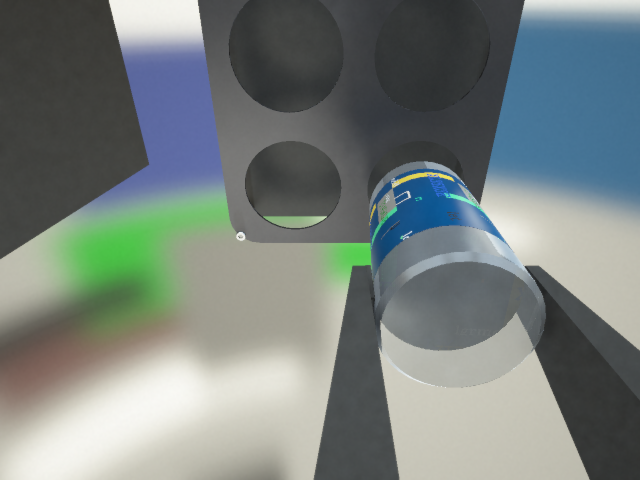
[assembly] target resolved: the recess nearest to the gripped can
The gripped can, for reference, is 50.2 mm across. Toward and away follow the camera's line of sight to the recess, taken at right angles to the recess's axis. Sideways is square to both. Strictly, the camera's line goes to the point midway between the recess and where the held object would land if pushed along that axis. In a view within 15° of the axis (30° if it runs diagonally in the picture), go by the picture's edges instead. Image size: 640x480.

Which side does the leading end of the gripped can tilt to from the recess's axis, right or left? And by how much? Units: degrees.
1.2 deg right

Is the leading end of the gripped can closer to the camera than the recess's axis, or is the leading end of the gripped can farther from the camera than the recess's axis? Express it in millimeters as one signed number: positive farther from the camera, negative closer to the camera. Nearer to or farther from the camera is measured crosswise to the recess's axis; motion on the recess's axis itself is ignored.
0.5

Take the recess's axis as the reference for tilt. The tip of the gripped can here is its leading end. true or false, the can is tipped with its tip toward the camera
false

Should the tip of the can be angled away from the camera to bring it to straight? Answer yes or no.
no

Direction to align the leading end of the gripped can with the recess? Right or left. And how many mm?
2.9 mm right

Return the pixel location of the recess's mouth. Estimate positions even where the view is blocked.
(415, 187)

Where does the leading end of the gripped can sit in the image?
(418, 208)

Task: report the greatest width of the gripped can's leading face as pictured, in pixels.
92

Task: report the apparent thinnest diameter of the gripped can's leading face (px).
82

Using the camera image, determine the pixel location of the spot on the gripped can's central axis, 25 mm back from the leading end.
(424, 228)

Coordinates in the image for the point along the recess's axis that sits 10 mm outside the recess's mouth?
(418, 195)

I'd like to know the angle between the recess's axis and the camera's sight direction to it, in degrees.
27.1

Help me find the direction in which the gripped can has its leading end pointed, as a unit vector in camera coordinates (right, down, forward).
[0.07, -0.43, 0.90]

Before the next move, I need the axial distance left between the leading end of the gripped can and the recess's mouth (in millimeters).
21.1

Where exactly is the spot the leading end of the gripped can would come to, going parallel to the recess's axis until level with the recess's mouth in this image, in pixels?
(410, 190)
